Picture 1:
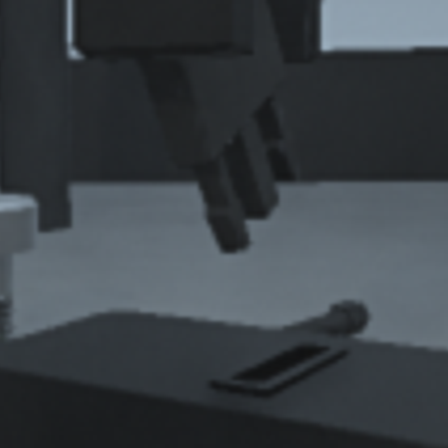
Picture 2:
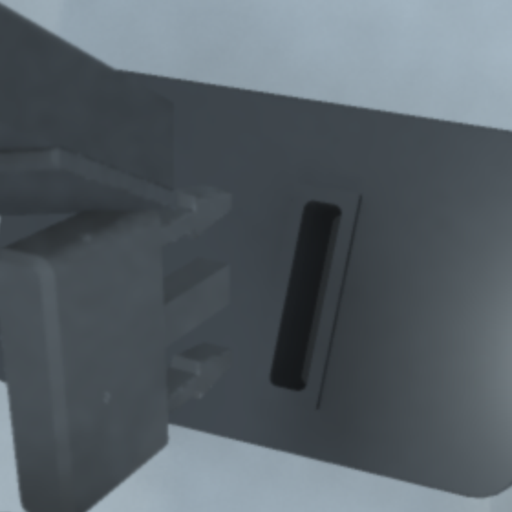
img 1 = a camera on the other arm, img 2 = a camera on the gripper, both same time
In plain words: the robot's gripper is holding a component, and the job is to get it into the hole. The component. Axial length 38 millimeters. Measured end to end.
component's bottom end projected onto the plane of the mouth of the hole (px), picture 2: (277, 291)
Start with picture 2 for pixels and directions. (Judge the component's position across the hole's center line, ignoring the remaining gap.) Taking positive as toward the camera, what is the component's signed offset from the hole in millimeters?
-4.6 mm
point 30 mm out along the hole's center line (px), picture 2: (238, 281)
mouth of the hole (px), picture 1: (283, 362)
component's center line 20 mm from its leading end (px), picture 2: (130, 334)
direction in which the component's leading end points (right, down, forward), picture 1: [0.35, 0.80, 0.48]
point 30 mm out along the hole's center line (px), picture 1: (287, 192)
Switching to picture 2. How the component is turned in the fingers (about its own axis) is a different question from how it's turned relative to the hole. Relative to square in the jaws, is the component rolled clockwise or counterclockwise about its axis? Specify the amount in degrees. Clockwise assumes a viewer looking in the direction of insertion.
14° clockwise
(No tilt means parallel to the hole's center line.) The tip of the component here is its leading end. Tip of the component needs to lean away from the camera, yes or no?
Yes
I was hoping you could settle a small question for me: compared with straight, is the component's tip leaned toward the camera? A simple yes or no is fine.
Yes
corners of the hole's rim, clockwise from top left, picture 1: (226, 378), (301, 343), (333, 347), (261, 384)
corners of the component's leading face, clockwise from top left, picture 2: (198, 184), (231, 190), (232, 367), (202, 359)
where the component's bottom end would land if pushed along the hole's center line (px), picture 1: (259, 359)
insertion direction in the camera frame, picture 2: [0.25, 0.00, 0.97]
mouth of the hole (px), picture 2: (305, 296)
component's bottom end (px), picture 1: (262, 212)
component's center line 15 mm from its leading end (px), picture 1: (238, 135)
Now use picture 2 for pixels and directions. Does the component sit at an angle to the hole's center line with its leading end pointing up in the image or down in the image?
up
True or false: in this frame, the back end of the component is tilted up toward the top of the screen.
False
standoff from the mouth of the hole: 26.4 mm
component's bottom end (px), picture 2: (216, 279)
